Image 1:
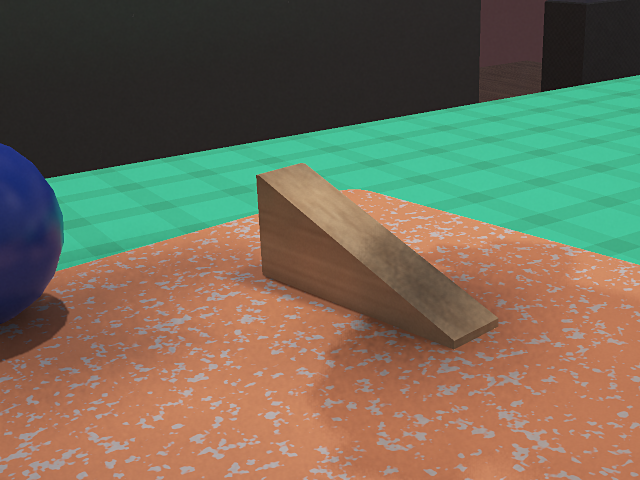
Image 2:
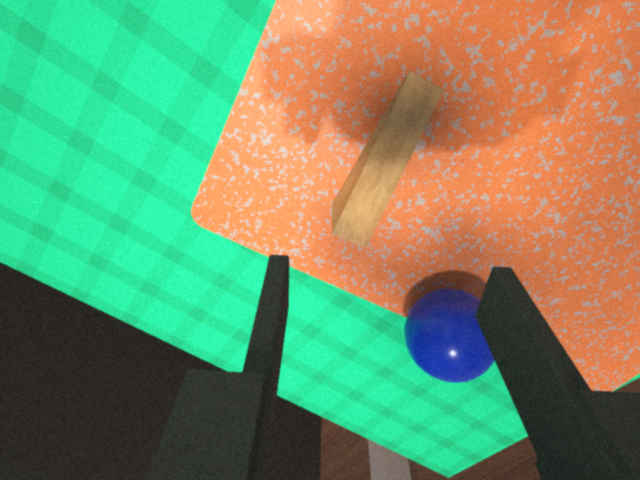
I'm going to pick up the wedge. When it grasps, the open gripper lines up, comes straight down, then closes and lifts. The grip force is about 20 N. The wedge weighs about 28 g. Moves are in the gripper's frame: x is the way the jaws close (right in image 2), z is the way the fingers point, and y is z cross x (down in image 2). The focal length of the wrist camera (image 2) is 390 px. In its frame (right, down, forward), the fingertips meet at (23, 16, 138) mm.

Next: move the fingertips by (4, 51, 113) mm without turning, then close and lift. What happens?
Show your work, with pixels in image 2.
Open fingertips: (310, 234) and (412, 239)
Their height above the table: 15 mm
Way in: clear.
The fingers overlap it by 25 mm from their tips.
They meet a corner or a slope.
That's too steep for friction to hold.
Answer: It slips out as the fingers close.
